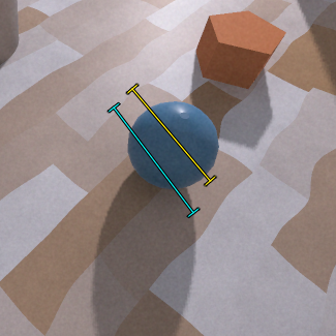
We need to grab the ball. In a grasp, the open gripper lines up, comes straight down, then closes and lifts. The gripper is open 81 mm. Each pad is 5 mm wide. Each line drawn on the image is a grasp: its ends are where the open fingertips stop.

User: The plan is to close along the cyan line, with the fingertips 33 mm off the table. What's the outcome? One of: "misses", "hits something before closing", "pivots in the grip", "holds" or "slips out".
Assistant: slips out
